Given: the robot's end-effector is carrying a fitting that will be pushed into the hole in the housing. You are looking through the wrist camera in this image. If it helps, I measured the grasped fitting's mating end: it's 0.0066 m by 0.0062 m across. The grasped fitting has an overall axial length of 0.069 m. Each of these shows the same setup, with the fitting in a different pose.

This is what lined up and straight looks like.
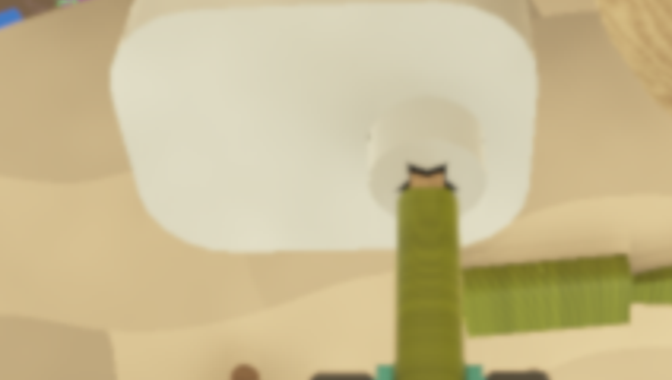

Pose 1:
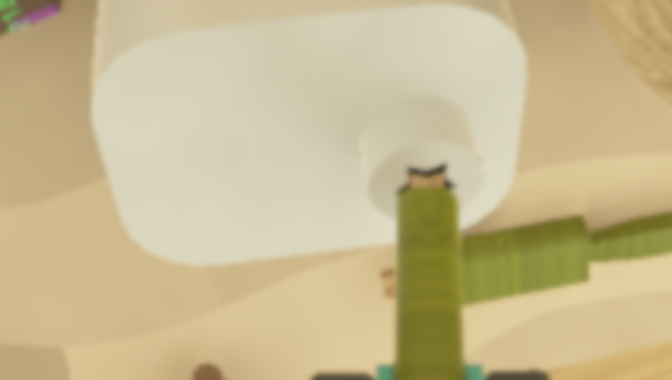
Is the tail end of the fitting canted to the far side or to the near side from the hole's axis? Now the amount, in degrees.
near side, 5 deg
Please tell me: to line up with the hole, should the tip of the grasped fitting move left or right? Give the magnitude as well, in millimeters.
0 mm
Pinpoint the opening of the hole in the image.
x=426, y=183
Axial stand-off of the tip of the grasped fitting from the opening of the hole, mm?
1 mm

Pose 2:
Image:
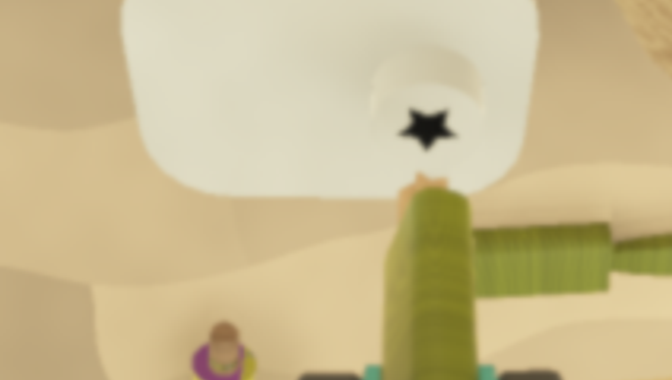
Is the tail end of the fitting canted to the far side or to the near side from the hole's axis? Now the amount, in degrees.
0 deg
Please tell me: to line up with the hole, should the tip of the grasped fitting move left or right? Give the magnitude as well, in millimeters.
0 mm
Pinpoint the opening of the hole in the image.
x=427, y=128
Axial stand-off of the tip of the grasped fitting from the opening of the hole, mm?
9 mm
